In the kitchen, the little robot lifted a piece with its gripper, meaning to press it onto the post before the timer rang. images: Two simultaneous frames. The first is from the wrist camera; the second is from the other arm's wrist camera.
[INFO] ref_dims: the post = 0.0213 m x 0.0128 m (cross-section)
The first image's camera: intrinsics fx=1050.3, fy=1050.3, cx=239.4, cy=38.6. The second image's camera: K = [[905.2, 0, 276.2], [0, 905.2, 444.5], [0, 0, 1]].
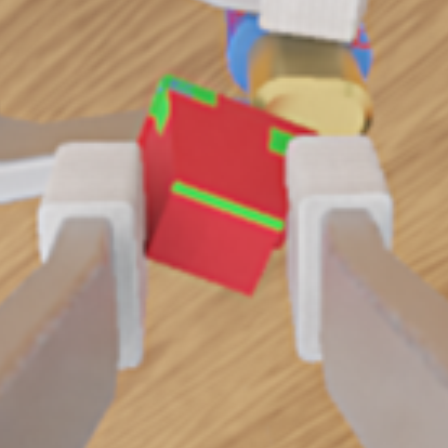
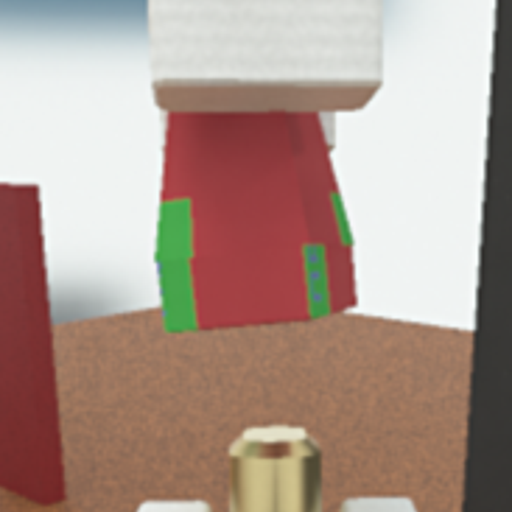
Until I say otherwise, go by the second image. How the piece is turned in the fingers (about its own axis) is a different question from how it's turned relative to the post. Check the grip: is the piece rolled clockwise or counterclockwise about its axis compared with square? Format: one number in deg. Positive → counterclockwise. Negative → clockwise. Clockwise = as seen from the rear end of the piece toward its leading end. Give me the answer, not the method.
-22

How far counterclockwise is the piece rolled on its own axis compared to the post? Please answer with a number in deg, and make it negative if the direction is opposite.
-17

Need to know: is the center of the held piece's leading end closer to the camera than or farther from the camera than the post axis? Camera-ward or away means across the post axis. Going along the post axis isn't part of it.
Closer

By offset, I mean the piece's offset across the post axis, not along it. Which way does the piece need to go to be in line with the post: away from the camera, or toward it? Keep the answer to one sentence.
It needs to go away from the camera.

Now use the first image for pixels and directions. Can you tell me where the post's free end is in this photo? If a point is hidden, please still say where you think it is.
[313, 118]

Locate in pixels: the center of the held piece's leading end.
[222, 152]

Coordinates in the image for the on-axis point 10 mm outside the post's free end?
[319, 143]

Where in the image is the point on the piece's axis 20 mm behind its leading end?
[217, 204]

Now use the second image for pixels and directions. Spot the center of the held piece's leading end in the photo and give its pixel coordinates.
[269, 319]

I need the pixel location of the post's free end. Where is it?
[274, 433]

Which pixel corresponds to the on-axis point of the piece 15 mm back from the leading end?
[256, 194]

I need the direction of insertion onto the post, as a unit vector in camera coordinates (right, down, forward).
[0.02, 0.99, 0.13]

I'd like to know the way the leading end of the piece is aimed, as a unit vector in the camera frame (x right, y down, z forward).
[0.10, 0.98, 0.18]

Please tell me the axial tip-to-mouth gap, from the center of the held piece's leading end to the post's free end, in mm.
16

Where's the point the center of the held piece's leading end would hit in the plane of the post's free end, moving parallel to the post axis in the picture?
[271, 448]

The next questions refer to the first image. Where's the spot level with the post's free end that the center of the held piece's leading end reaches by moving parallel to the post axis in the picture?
[221, 110]

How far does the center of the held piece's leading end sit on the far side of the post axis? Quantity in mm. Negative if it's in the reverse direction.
-3

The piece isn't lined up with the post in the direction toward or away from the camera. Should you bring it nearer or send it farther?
Farther
